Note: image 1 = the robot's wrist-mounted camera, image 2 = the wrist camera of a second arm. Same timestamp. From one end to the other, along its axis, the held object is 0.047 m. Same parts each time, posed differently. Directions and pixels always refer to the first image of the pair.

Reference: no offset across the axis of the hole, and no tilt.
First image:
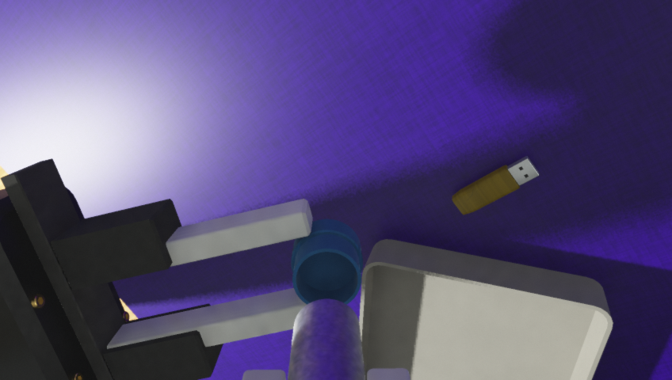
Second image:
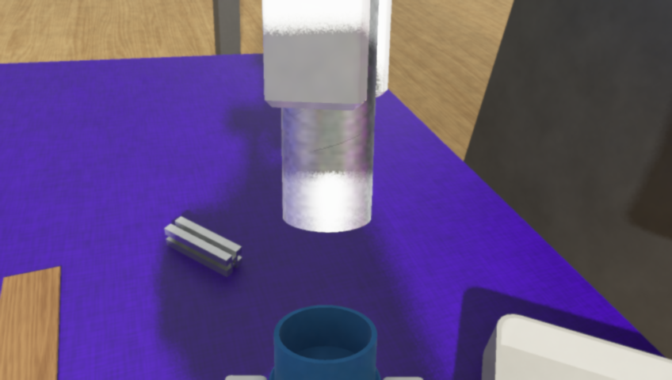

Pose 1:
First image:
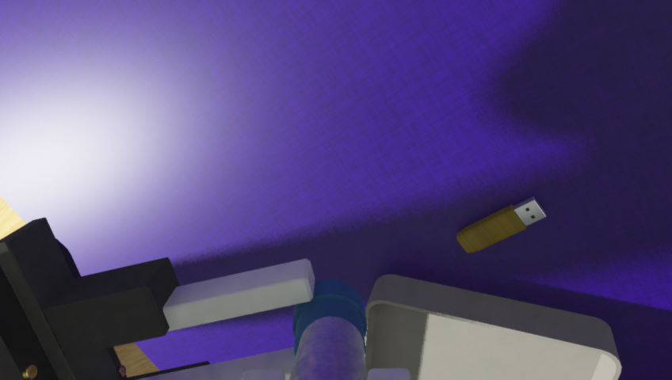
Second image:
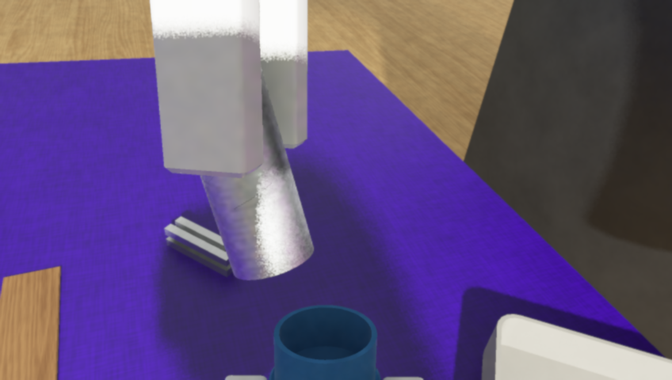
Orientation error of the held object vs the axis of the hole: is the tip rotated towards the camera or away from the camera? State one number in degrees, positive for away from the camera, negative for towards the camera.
15

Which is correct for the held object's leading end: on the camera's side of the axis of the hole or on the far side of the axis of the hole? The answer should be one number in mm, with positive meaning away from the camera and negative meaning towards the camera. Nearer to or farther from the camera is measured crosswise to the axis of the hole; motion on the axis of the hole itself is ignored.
-13

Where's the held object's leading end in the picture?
[331, 348]

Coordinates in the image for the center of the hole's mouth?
[329, 349]

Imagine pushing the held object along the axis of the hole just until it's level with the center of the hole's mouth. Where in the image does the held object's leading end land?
[331, 317]

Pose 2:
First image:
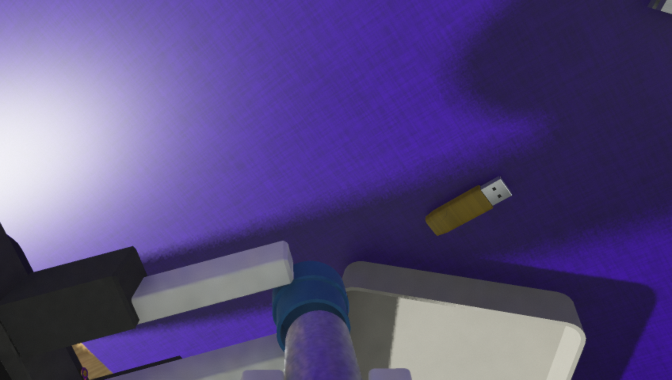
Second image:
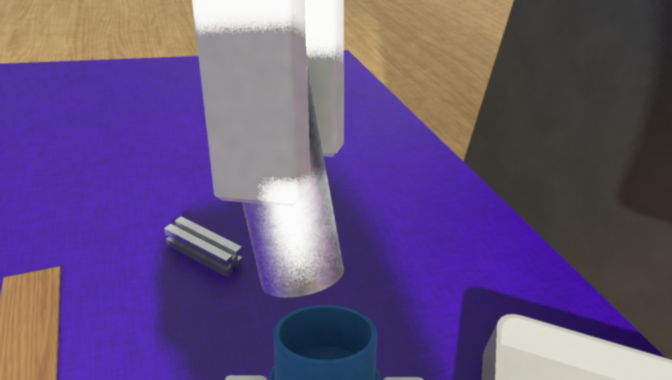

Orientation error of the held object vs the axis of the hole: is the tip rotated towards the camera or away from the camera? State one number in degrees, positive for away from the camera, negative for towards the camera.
11

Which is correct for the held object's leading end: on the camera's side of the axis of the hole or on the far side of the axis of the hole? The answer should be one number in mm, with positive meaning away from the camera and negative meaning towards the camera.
-6

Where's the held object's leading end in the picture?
[318, 341]

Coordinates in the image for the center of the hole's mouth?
[313, 331]

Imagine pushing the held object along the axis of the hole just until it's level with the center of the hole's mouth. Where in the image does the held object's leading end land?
[314, 316]

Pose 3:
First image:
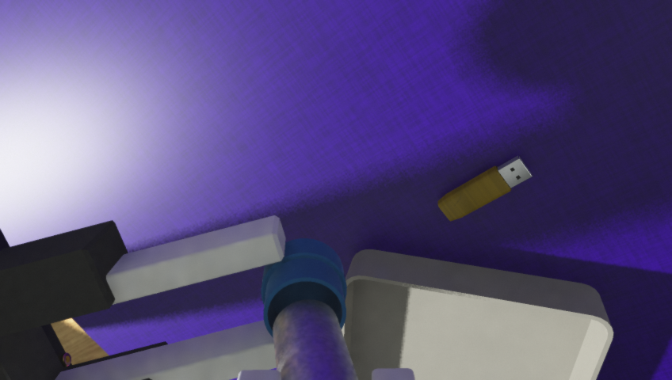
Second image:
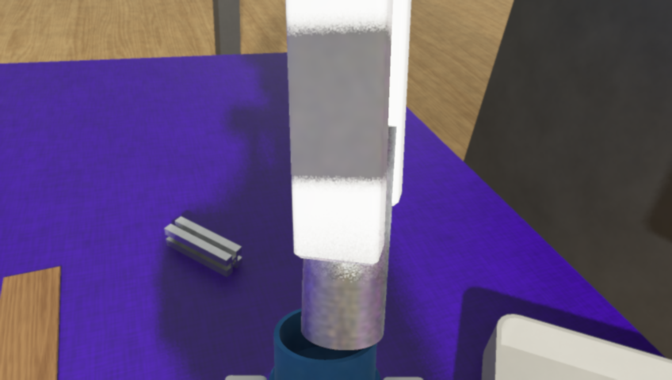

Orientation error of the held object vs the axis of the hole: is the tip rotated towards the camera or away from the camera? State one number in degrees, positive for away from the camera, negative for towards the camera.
0

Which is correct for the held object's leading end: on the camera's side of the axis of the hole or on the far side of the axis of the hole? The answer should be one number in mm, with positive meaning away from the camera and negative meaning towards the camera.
4

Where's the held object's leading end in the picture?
[305, 328]

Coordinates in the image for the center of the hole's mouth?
[305, 314]

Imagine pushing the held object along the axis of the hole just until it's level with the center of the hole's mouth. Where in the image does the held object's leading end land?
[305, 326]

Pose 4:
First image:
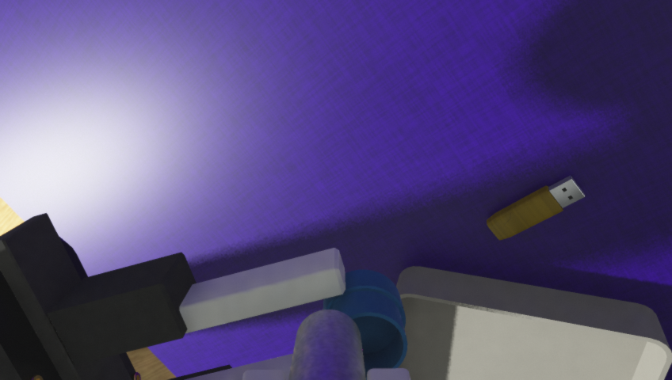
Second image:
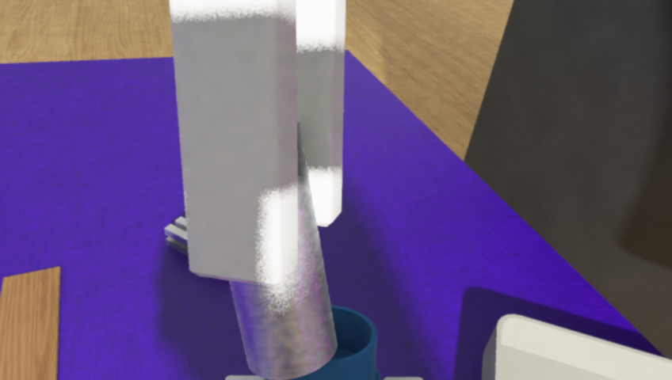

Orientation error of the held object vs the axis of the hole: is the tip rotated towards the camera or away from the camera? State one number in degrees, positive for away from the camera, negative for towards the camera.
10

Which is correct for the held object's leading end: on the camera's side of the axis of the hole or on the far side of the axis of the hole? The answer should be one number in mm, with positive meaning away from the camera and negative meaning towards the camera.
-5

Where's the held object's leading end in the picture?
[328, 340]

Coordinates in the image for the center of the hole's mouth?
[367, 347]

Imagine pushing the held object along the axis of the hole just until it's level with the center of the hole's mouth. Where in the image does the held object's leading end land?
[328, 336]
